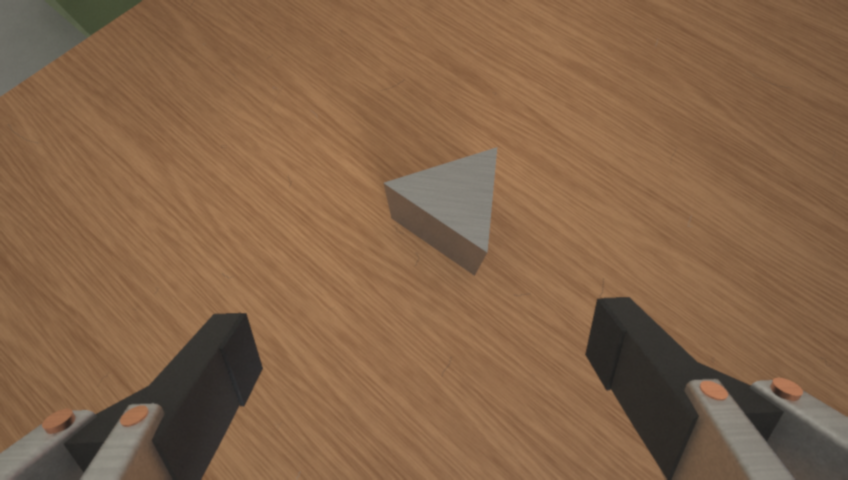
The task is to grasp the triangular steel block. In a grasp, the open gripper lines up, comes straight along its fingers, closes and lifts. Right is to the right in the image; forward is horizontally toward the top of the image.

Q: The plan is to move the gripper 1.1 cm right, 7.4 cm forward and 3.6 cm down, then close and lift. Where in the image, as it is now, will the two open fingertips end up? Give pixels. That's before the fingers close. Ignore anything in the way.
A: [336, 180] and [556, 172]

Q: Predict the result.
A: It slips out of the fingers as they lift.

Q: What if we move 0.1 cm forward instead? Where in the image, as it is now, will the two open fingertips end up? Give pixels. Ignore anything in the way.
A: [255, 339] and [590, 325]

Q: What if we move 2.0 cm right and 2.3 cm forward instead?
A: [328, 267] and [641, 255]
